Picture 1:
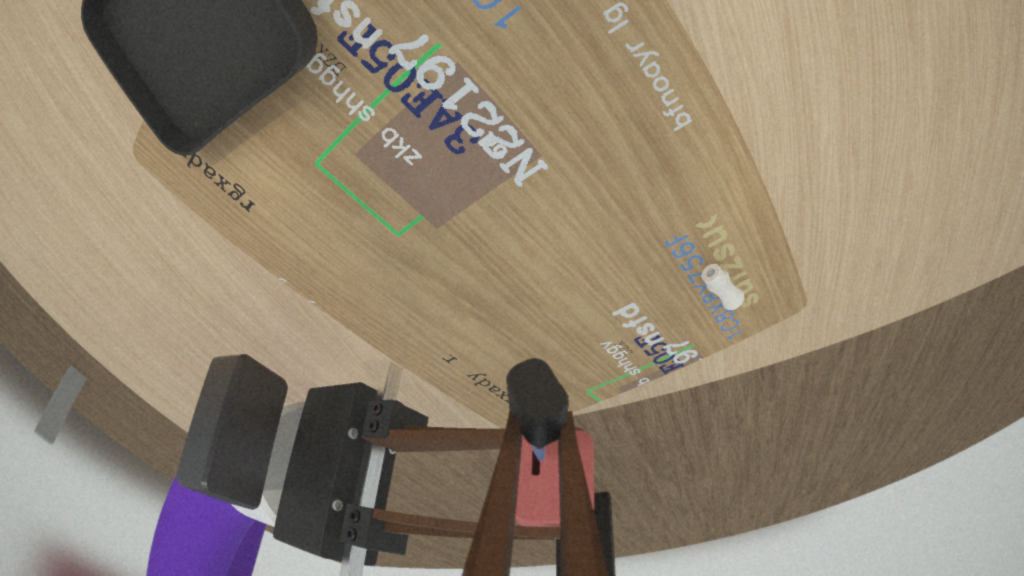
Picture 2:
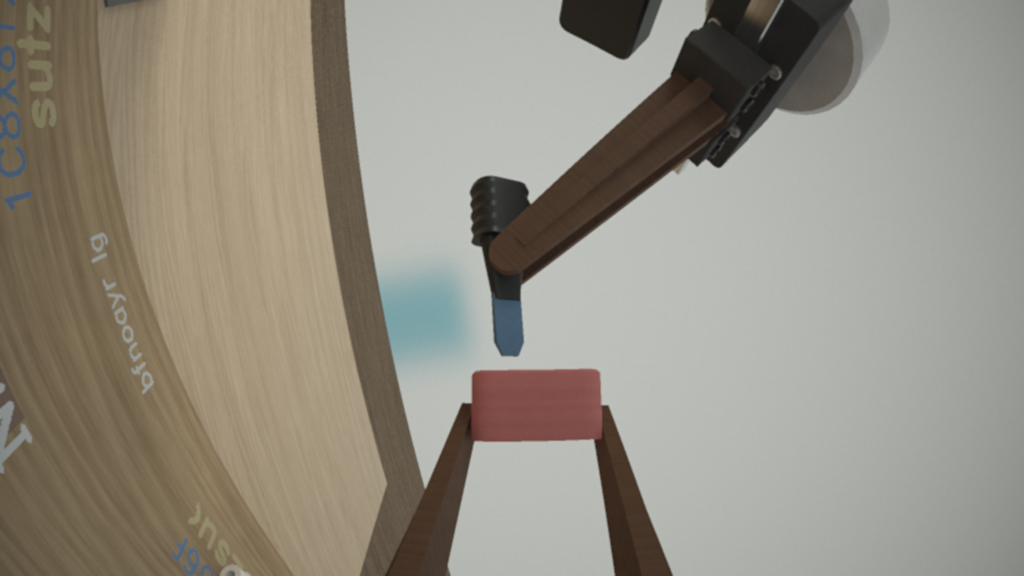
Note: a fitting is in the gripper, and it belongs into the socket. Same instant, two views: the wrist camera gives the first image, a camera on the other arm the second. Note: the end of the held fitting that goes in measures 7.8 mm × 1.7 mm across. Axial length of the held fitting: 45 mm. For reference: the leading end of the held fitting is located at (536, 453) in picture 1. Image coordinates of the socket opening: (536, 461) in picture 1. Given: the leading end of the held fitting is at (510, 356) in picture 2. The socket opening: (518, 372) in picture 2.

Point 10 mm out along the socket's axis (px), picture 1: (536, 453)
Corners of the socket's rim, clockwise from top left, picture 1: (532, 448), (540, 448), (539, 475), (531, 475)
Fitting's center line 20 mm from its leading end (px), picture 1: (536, 429)
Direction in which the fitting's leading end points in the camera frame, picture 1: [0.04, 0.64, 0.77]
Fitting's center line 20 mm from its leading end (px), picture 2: (504, 276)
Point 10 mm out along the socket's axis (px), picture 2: (517, 330)
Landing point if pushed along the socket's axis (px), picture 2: (510, 372)
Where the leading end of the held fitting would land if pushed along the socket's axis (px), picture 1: (536, 456)
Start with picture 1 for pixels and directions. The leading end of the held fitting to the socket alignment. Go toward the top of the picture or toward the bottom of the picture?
Down
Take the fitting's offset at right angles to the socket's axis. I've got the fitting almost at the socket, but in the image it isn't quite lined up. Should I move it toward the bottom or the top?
bottom
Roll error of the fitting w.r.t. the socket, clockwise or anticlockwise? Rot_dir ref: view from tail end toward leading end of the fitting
Anticlockwise
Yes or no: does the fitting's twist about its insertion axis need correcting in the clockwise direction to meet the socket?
Yes
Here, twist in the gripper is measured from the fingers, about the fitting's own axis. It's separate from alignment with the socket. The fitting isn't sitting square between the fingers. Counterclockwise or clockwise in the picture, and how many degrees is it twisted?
Counterclockwise, 28.7°
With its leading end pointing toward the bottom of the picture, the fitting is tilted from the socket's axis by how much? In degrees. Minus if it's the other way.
+3.4
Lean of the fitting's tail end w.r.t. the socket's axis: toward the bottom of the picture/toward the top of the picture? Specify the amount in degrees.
3.4° up
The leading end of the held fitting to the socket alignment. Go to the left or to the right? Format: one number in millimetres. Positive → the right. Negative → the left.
0
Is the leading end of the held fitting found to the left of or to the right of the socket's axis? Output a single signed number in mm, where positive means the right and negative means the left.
0
